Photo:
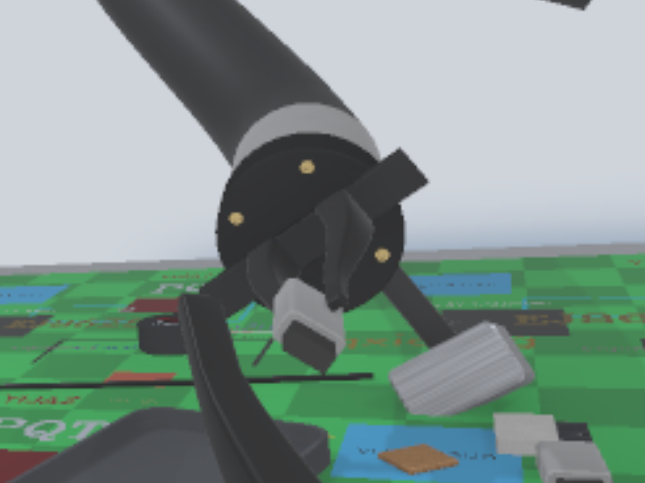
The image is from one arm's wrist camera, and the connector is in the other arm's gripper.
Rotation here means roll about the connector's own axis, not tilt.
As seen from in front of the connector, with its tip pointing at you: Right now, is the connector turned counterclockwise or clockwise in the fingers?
Counterclockwise
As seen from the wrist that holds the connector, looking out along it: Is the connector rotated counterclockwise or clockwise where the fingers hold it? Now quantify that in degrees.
20° clockwise
